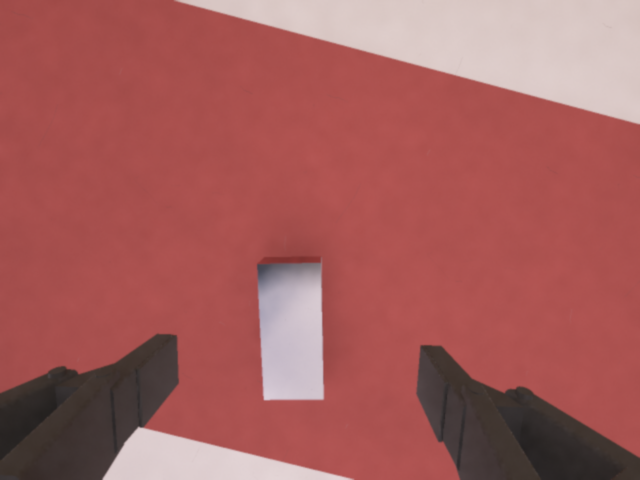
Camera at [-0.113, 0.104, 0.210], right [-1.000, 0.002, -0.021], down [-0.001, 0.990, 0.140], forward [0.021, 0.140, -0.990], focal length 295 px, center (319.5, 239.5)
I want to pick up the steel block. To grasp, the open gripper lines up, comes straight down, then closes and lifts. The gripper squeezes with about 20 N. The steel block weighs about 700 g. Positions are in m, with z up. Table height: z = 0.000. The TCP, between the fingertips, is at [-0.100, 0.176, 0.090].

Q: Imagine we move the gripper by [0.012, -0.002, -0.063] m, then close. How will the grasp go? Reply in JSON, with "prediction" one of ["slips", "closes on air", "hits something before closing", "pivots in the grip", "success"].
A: {"prediction": "closes on air"}

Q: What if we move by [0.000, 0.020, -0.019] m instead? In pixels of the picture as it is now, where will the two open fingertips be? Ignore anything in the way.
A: [199, 376] and [404, 385]

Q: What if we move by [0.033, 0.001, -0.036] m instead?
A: [152, 325] and [338, 333]

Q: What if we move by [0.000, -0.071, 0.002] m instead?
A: [163, 197] and [427, 206]
